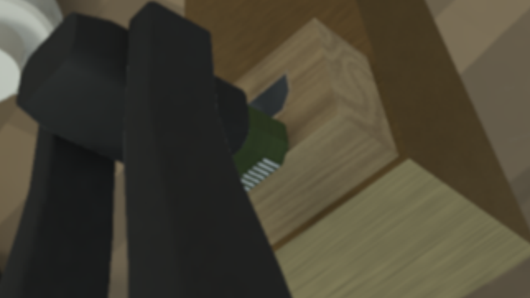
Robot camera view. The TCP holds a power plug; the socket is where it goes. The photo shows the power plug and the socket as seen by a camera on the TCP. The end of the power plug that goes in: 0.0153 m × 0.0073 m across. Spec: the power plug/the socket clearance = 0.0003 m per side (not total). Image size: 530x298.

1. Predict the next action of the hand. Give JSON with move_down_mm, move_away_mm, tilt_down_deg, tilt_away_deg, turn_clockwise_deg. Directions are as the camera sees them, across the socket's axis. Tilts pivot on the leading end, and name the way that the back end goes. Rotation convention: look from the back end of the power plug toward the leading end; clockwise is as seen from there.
{"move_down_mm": -8.0, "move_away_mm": 10.0, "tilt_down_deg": -5, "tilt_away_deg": 0, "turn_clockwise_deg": -3}

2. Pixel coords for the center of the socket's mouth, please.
[259, 110]

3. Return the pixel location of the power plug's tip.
[261, 163]

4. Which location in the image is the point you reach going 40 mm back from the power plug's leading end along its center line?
[76, 73]

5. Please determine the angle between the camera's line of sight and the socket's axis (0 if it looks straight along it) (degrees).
56°

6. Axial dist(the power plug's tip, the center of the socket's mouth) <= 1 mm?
Yes

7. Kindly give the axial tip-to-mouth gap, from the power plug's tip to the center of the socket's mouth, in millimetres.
0.7 mm

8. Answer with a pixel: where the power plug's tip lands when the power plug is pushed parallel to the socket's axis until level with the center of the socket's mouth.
[263, 165]

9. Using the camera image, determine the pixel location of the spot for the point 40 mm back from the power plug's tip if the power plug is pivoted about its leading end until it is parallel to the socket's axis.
[88, 53]
